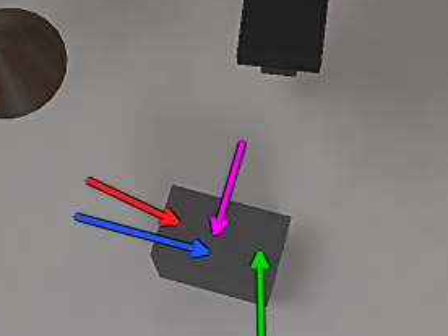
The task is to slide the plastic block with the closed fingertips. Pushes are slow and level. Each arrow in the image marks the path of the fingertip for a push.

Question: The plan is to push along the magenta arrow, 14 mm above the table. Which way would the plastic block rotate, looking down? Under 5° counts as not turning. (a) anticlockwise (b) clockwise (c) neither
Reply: a
